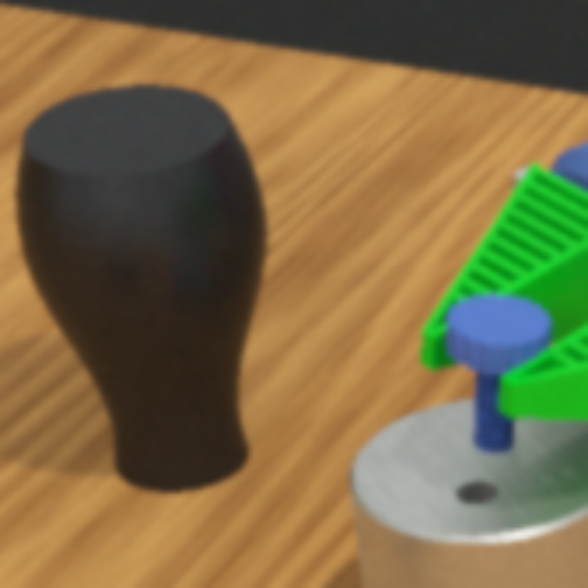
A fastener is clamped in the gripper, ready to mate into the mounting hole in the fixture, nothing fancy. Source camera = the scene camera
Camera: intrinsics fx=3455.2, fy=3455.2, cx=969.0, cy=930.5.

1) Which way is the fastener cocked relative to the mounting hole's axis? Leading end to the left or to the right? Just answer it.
left
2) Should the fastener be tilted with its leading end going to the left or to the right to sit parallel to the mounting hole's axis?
right
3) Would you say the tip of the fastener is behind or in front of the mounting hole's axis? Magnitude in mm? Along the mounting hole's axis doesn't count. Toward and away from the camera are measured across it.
0.8 mm behind
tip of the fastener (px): [493, 443]
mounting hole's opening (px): [477, 492]
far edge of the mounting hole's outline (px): [475, 481]
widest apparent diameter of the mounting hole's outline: 44 px
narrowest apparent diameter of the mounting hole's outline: 23 px
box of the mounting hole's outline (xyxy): [455, 481, 498, 504]
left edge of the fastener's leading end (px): [473, 443]
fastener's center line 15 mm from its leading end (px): [496, 374]
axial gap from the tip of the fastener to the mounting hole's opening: 9.9 mm
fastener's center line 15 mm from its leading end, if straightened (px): [486, 374]
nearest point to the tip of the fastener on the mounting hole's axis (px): [472, 447]
